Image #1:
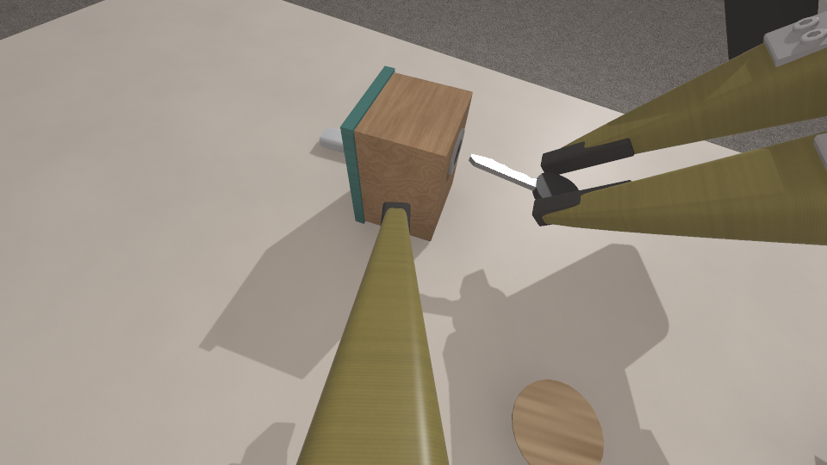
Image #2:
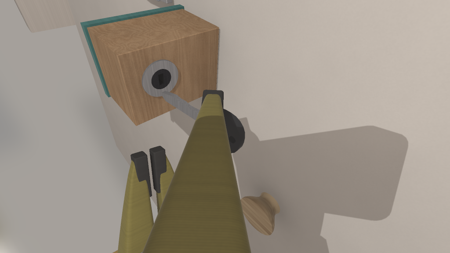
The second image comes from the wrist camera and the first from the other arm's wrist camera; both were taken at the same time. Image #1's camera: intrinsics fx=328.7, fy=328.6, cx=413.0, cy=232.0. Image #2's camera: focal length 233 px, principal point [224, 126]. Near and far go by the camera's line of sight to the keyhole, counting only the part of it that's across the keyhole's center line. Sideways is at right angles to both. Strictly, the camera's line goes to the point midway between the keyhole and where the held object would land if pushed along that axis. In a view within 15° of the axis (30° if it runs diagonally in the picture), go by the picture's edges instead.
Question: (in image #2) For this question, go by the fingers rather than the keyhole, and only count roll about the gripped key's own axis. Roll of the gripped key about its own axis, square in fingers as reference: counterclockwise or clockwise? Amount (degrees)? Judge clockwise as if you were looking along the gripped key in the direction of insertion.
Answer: 3° clockwise

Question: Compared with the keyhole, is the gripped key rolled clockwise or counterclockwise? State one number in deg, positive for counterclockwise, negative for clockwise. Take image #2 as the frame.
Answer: -3

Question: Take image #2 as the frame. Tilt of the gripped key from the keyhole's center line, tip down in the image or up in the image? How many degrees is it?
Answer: 8° down
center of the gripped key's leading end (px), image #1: [470, 157]
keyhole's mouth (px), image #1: [457, 152]
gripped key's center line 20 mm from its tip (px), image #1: [510, 174]
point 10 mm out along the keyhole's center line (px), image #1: [478, 158]
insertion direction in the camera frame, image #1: [-0.94, -0.30, 0.14]
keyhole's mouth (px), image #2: [161, 79]
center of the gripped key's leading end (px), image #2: [163, 93]
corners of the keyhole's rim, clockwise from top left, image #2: [158, 74], [163, 73], [164, 83], [159, 85]
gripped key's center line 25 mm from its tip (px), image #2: [196, 113]
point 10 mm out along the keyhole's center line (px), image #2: [171, 87]
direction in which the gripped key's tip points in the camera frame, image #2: [-0.77, -0.48, 0.42]
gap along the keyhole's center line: 6.5 mm
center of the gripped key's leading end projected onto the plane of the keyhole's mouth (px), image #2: [157, 87]
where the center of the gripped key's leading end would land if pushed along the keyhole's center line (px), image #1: [456, 153]
